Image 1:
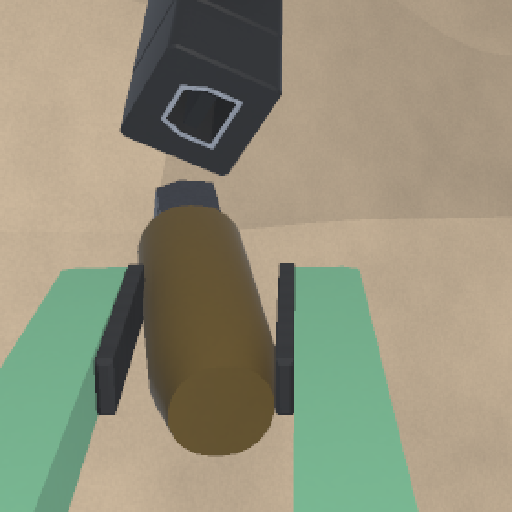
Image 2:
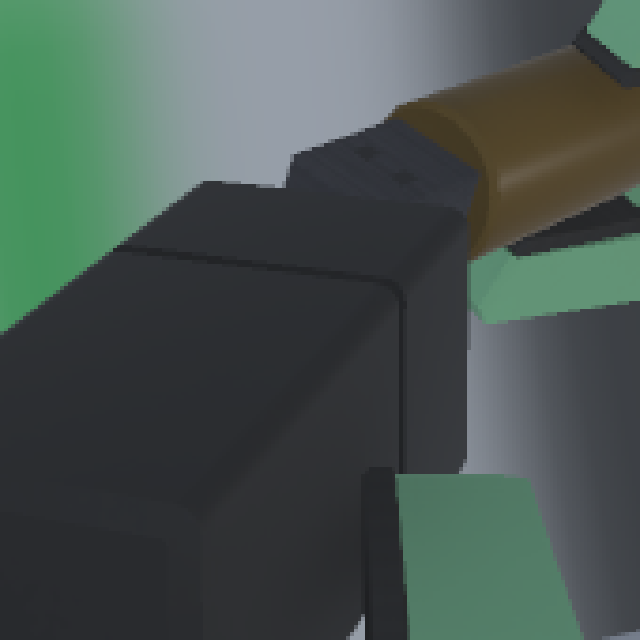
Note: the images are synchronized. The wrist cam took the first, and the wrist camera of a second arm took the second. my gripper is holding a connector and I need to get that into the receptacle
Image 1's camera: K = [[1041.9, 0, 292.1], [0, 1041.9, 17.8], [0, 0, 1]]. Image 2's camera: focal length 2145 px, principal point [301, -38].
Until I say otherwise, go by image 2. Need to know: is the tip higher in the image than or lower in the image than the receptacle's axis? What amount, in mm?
Higher, 1.2 mm

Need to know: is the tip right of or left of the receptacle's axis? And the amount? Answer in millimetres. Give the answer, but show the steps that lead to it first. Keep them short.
Tip at [318, 229], receptacle at [330, 323]
Gap along the axis ≈ 13.2 mm
Pushed straight in, it lands at [248, 295]
Its miss has a component of 82.8 px left
Scale that way ≈ 15.09 px/mm
Offset = 82.8 / 15.09 = 5.5 mm
Answer: Left, 5.5 mm

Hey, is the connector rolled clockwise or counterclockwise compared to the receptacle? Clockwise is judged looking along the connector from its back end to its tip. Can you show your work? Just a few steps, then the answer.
Across its tip, its midline runs from [277, 199] to [361, 260]
Matched to the receptacle, that would run from [275, 216] to [363, 242]
So it's rolled about 20° counterclockwise
Answer: Counterclockwise

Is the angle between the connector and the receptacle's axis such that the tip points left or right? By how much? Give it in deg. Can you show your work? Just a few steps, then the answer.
Tip at [318, 229]
30 mm back along its center line: [568, 129]
If it were straight, that would be at [443, 113]
The difference has a component of 132.3 px right
At about 12.17 px/mm, that's 132.3 / 12.17 = 10.9 mm
Its back end leans asin(10.9 / 30) = 21° that way, so its tip points left
Answer: Left, 21 degrees
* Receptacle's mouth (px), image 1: [199, 114]
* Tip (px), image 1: [181, 208]
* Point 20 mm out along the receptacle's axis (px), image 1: [187, 213]
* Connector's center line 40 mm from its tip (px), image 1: [215, 381]
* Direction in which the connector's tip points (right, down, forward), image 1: [-0.18, -0.24, 0.95]
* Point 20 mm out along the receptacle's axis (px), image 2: [424, 223]
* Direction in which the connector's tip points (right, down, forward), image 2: [-0.66, 0.17, -0.73]
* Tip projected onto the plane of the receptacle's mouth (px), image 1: [190, 144]

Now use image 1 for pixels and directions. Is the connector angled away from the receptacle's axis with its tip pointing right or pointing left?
Left

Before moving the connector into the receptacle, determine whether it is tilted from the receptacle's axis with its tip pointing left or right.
Left

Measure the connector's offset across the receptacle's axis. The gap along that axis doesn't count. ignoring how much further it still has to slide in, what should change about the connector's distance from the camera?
make it closer
